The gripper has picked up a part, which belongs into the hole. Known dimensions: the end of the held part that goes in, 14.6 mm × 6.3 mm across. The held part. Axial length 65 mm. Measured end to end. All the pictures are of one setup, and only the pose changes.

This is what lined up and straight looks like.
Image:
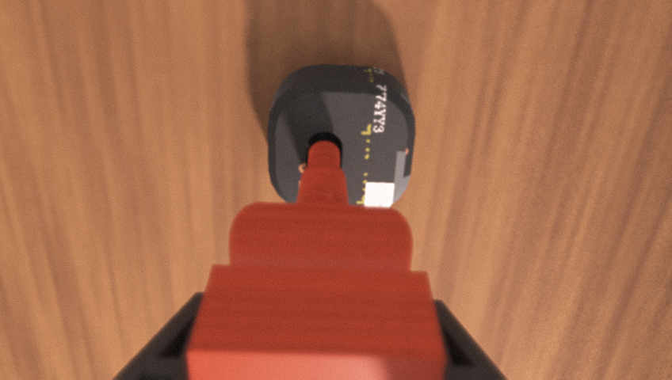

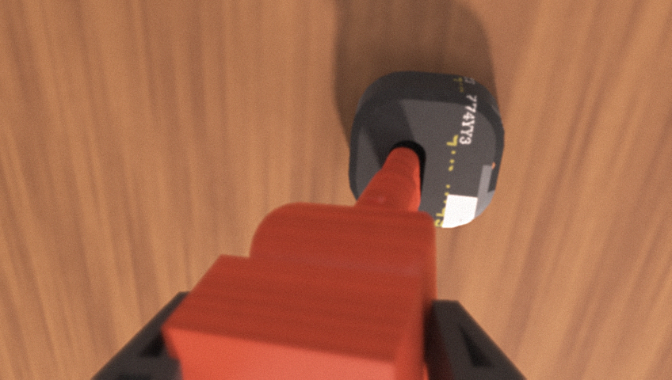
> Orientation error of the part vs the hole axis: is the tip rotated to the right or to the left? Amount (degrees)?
Right, 9.7°
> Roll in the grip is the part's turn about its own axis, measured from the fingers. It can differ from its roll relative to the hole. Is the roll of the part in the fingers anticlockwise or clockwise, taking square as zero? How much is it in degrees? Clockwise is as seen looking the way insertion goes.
Anticlockwise, 8.2°
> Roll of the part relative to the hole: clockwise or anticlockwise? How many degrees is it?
Anticlockwise, 8.1°
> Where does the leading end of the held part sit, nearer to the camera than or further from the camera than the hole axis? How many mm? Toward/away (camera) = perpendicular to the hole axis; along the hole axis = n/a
0 mm
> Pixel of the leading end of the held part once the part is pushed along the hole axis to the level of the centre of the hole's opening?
(405, 176)

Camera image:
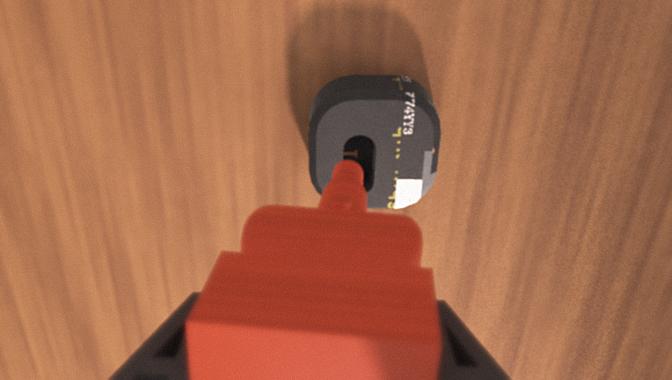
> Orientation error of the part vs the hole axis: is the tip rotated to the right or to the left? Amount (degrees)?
Right, 4.5°
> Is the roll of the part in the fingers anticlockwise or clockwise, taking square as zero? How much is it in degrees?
Clockwise, 0.2°
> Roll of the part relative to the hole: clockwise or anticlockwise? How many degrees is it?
Clockwise, 1.7°
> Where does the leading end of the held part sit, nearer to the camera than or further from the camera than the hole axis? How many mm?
Nearer, 3 mm
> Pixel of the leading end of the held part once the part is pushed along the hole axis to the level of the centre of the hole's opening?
(345, 156)

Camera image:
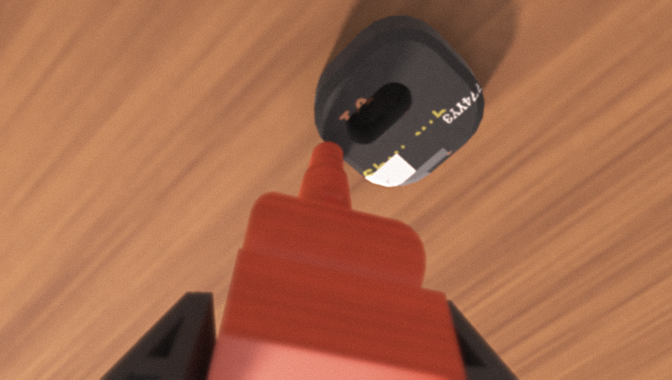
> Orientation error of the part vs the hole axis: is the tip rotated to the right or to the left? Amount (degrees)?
0.0°
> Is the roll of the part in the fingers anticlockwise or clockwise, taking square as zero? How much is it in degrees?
Clockwise, 12.9°
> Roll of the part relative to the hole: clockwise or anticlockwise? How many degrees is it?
Anticlockwise, 28.6°
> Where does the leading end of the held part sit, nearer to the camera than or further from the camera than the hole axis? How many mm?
Further, 11 mm
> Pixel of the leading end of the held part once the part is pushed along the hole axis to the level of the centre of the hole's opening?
(322, 164)

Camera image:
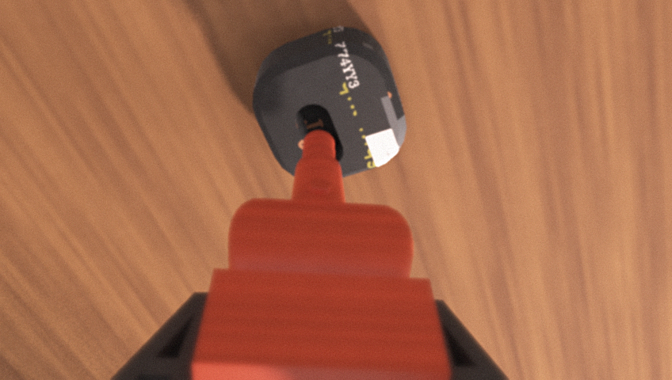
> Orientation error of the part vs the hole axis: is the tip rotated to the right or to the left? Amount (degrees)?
0.0°
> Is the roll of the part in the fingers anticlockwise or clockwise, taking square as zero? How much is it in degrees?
Clockwise, 2.3°
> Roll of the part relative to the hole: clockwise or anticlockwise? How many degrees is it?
Clockwise, 24.2°
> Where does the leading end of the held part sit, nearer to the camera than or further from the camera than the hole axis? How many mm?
0 mm
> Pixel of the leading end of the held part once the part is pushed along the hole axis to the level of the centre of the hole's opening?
(317, 137)

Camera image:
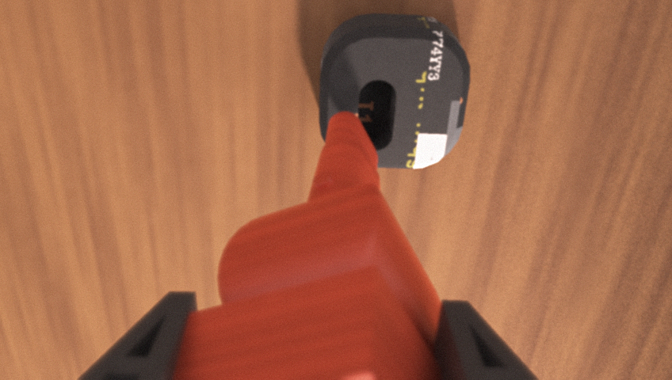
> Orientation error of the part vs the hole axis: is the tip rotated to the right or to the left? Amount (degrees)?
Right, 6.2°
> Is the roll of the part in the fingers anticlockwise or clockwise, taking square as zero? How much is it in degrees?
Anticlockwise, 28.4°
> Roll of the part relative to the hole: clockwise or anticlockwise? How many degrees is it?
Anticlockwise, 27.8°
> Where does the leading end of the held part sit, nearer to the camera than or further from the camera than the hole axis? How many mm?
Further, 2 mm
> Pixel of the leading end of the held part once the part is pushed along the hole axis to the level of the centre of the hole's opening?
(353, 126)

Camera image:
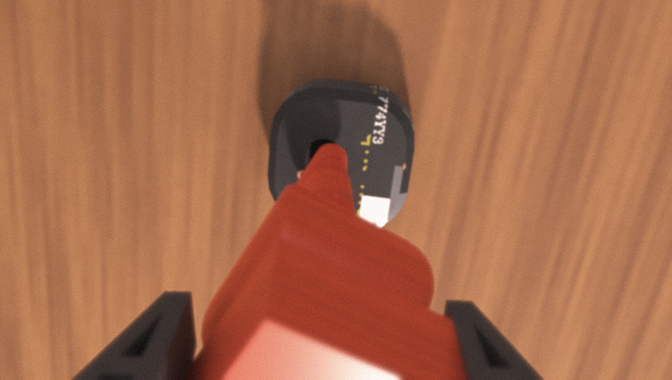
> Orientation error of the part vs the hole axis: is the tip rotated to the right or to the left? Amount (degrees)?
Left, 7.0°
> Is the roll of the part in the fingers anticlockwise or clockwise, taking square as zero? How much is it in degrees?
Clockwise, 28.9°
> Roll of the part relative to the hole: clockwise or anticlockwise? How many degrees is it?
Clockwise, 25.4°
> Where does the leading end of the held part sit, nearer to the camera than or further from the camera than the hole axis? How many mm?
Nearer, 2 mm
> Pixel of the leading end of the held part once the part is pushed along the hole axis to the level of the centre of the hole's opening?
(322, 166)
